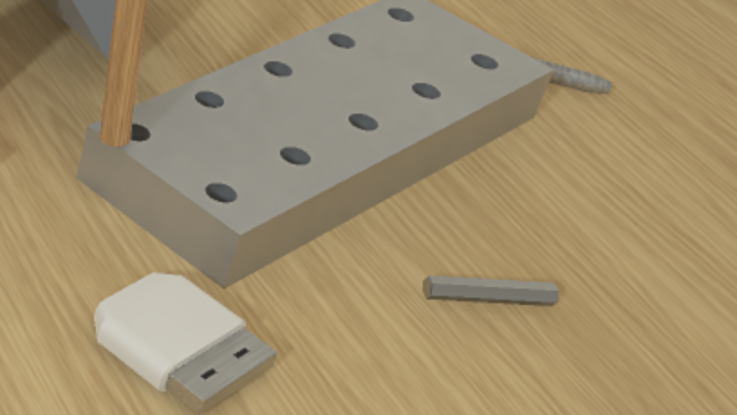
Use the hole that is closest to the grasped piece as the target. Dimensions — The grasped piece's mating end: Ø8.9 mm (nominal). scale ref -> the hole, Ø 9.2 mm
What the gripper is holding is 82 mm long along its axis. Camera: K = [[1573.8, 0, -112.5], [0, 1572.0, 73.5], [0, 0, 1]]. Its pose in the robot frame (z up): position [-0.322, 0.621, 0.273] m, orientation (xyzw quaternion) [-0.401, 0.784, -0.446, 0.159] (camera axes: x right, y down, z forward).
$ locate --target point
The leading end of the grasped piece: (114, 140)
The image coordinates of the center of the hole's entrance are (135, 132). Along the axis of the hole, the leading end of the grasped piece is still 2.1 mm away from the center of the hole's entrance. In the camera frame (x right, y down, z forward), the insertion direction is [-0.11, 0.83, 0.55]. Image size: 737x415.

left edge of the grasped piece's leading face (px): (101, 138)
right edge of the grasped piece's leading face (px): (128, 142)
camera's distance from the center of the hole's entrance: 47.7 cm
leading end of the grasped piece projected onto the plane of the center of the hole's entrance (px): (113, 146)
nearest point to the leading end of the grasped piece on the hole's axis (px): (136, 126)
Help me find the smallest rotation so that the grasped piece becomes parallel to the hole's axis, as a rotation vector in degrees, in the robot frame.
[-3, -9, 0]
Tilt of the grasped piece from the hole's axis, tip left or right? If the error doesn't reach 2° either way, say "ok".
right
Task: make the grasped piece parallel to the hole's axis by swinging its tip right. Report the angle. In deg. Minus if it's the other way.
-6
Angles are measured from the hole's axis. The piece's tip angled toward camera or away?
toward
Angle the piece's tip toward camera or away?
away
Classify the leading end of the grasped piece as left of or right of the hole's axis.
left
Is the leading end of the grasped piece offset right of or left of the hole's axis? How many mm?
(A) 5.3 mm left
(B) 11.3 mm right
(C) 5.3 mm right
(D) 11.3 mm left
A
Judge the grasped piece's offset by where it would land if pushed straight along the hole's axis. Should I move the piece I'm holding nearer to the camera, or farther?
I should move it farther.
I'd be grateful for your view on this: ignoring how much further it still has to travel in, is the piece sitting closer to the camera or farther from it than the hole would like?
closer
